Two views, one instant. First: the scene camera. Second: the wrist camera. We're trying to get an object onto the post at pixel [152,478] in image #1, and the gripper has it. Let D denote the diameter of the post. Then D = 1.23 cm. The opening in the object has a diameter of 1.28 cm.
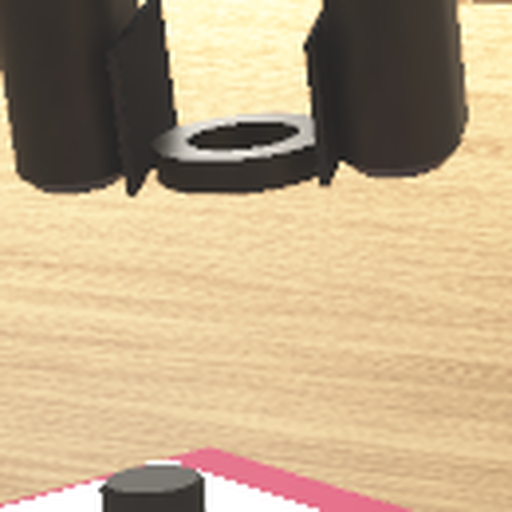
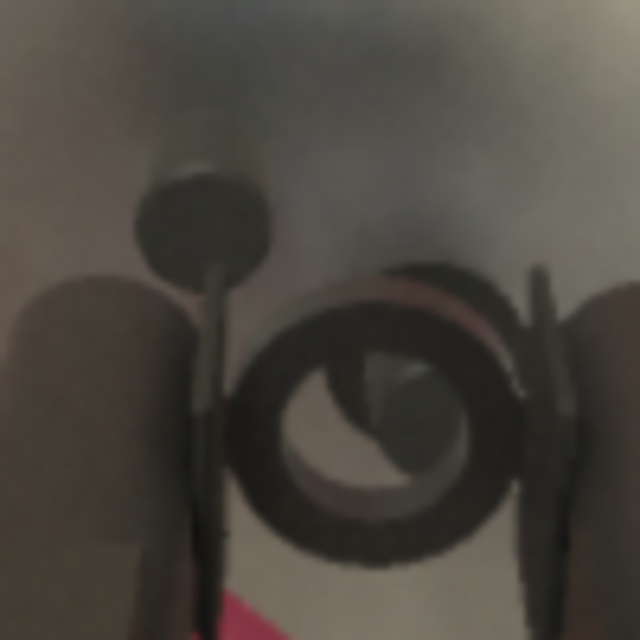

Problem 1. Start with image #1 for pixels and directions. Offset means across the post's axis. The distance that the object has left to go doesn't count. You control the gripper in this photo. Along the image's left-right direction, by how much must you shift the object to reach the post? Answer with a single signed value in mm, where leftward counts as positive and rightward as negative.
+12 mm
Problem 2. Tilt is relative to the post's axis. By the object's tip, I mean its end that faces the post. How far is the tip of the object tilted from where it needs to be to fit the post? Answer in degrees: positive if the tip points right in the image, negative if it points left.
+3°
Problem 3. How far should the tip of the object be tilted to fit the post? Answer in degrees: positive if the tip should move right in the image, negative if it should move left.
-3°
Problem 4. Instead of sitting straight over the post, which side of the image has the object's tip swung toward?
Right
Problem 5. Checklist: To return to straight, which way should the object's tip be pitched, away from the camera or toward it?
The tip should be pitched 4° toward the camera.
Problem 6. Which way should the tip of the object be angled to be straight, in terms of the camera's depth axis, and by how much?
Toward the camera, 4°
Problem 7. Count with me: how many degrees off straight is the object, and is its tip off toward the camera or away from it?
4 degrees, away from the camera.
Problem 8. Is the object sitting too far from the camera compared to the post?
No
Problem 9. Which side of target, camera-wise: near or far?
Near.
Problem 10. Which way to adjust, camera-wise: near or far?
Far.
